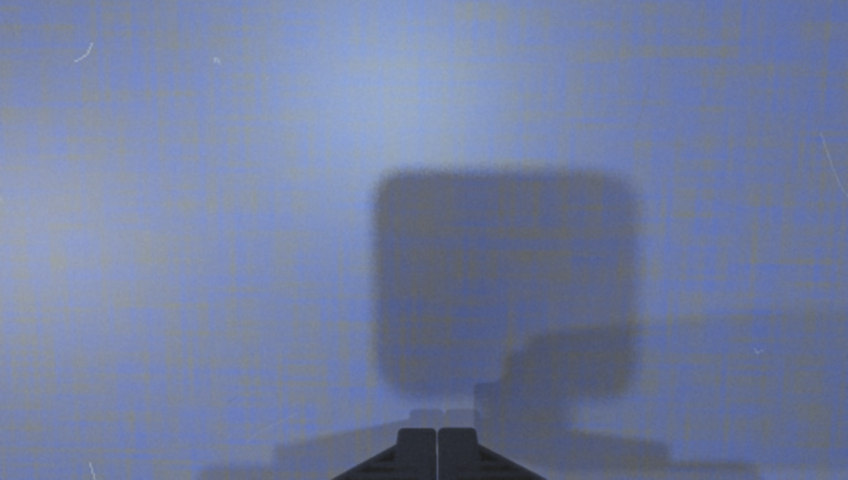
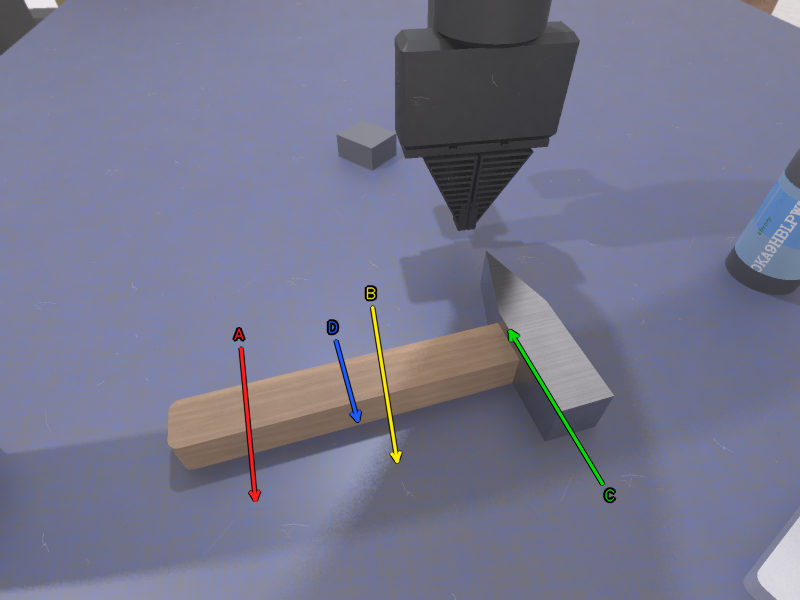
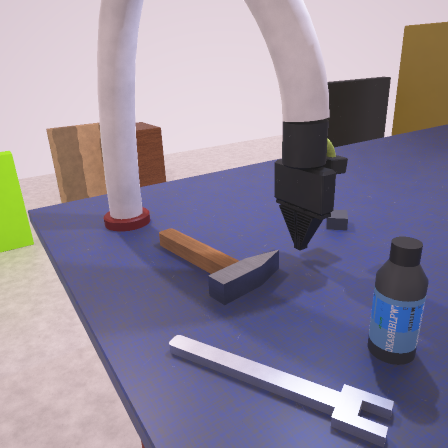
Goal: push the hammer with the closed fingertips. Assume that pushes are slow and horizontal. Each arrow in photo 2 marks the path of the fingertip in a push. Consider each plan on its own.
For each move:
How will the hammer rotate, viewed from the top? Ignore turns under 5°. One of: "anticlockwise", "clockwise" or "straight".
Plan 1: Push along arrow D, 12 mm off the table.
anticlockwise
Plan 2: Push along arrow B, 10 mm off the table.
anticlockwise
